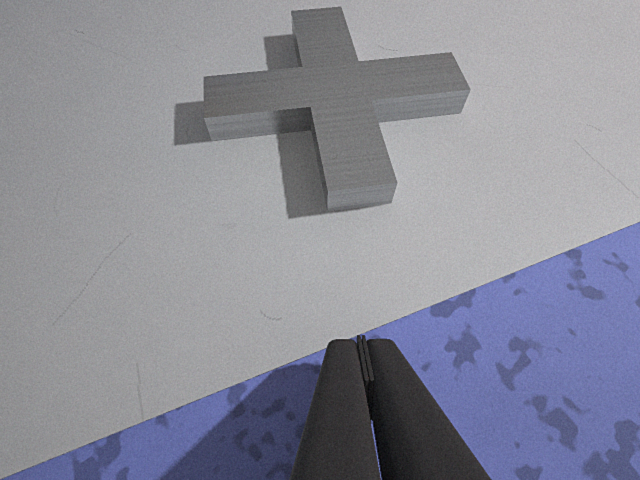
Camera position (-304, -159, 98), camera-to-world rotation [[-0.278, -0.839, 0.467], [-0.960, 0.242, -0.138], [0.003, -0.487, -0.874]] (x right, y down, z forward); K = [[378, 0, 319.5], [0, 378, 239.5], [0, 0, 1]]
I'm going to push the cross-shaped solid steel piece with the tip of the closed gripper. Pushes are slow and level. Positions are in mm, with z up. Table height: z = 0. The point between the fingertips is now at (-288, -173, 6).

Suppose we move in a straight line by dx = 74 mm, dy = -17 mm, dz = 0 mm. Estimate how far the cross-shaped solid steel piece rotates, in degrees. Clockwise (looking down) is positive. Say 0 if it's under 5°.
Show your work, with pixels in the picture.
The push goes from (360, 355) to (334, 124).
In the picture, it goes mostly up.
The center of mass is at (335, 95).
The push's line passes through the center of mass.
Pushing up, through the center of mass, slides it with almost no turn.
Answer: 0

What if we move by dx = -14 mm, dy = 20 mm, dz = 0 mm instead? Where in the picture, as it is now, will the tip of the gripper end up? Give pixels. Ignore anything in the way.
(291, 445)
